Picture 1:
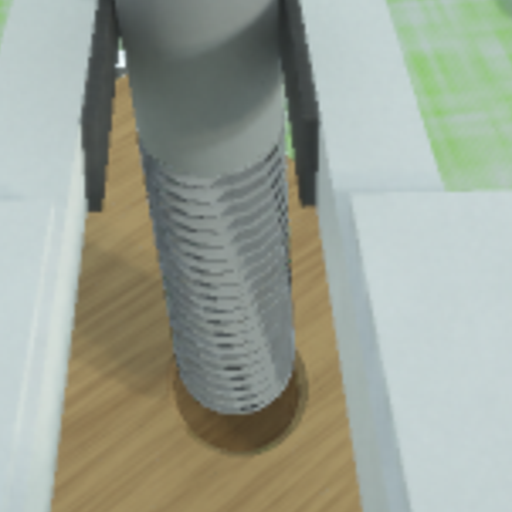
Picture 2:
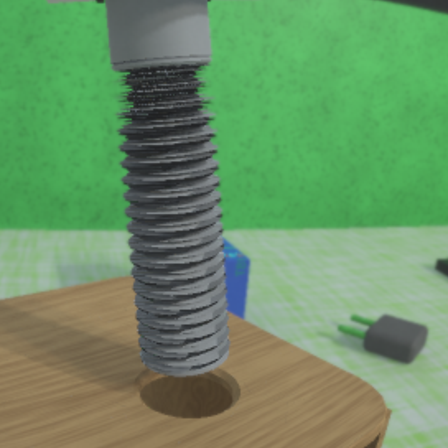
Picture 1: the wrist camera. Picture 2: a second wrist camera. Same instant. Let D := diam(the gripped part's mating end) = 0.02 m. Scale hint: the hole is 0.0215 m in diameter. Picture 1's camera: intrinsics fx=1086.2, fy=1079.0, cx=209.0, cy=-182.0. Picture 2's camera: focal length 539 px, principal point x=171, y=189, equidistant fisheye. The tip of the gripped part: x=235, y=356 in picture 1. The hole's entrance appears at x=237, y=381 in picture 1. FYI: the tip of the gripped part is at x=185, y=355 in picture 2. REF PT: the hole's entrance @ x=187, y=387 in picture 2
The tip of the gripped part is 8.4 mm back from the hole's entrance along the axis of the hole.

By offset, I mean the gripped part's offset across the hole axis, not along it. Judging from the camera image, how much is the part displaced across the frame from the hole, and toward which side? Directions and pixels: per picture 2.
1.0 mm toward the left
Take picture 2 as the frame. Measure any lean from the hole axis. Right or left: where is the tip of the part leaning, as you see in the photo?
right
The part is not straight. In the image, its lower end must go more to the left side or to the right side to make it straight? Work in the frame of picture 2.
left
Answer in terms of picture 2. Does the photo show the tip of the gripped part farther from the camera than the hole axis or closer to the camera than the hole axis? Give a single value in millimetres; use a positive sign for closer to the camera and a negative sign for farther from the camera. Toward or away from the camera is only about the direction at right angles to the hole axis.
0.1
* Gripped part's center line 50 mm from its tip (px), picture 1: x=215, y=169
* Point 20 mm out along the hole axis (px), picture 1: x=247, y=318
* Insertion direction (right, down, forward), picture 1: [-0.06, 0.80, 0.59]
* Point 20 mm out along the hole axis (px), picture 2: x=193, y=307
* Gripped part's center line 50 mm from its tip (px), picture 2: x=166, y=123
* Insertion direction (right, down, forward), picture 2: [-0.05, 0.98, 0.21]
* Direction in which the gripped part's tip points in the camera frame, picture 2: [0.08, 0.98, 0.20]
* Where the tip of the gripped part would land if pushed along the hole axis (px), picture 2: x=182, y=387
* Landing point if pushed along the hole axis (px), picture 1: x=231, y=381
